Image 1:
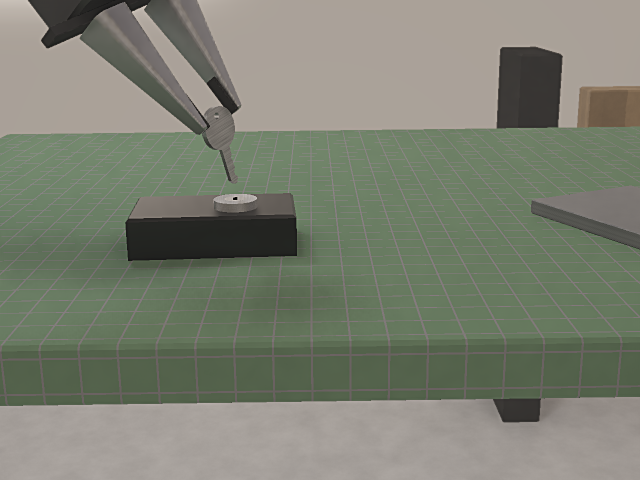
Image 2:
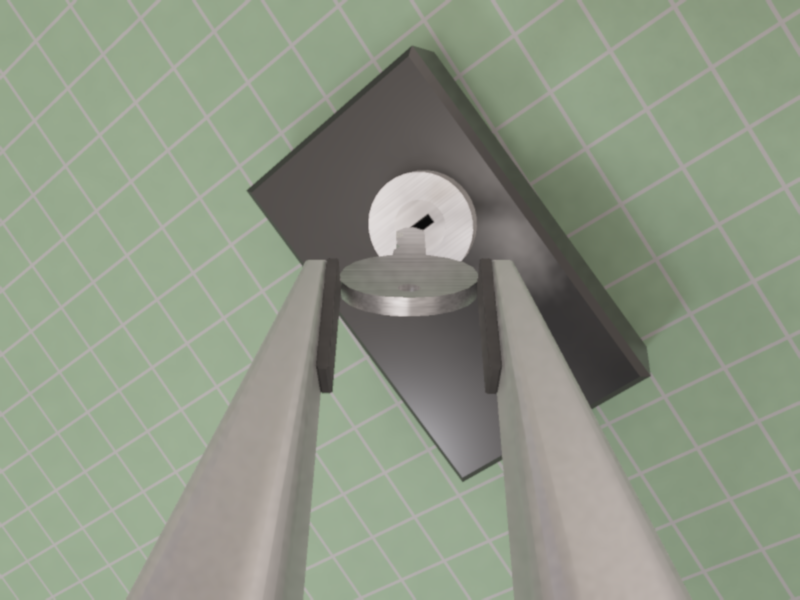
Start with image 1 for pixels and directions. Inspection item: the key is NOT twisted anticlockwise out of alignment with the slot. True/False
True

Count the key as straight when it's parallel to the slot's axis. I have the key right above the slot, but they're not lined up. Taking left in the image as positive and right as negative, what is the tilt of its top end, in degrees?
14°

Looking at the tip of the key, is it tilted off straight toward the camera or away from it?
Away

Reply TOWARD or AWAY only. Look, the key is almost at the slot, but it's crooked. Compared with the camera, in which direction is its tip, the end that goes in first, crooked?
AWAY

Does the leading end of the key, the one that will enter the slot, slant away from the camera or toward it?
away
